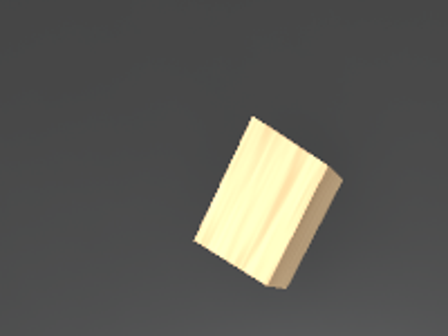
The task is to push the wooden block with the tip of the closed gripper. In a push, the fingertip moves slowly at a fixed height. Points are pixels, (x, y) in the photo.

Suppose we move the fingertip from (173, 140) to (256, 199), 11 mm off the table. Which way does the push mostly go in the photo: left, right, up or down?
right

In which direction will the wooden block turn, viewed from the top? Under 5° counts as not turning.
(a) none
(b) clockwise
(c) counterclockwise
a
